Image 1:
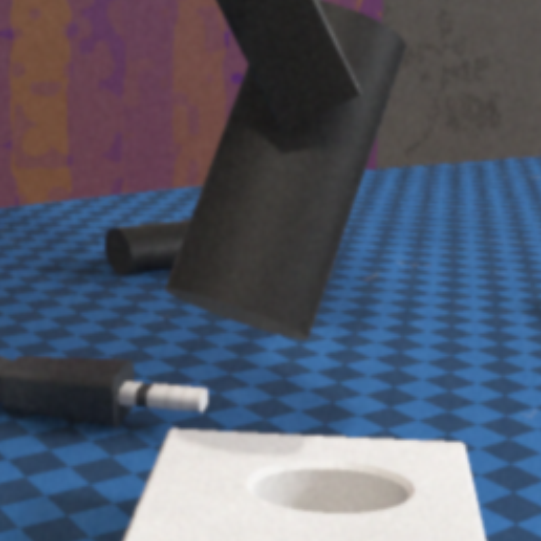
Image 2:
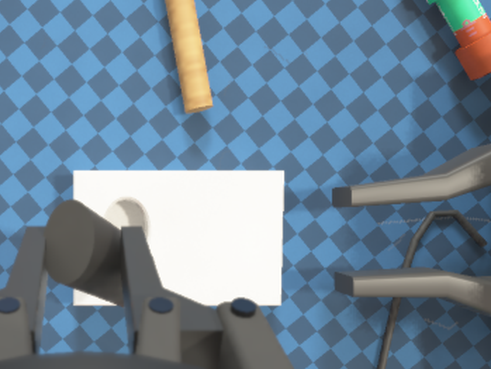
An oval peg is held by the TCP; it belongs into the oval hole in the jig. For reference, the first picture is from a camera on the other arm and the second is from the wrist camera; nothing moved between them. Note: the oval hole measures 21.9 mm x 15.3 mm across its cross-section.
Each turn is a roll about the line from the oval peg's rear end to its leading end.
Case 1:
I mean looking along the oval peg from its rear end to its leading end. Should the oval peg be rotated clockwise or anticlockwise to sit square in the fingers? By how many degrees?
4.1° anticlockwise

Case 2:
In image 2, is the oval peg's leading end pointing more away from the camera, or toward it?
away
